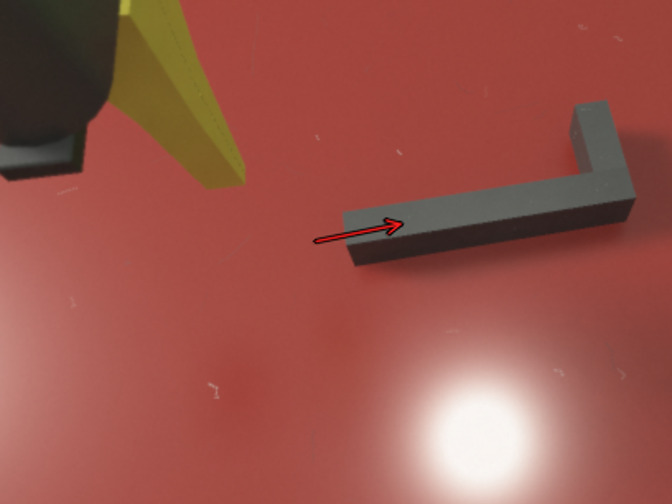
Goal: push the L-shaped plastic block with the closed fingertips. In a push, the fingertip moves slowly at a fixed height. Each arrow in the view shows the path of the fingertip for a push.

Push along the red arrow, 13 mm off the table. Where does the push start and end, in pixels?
From (315, 241) to (400, 224)

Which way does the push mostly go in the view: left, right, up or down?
right

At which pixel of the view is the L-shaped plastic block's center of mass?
(514, 201)

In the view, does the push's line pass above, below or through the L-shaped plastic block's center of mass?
Through it

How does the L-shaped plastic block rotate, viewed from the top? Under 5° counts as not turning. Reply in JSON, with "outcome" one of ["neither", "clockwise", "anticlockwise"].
{"outcome": "neither"}
